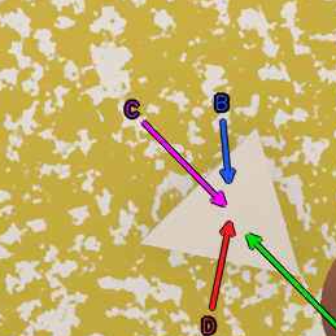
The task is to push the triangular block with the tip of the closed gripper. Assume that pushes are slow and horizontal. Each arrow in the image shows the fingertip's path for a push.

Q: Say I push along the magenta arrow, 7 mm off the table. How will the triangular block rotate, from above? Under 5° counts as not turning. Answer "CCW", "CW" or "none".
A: none
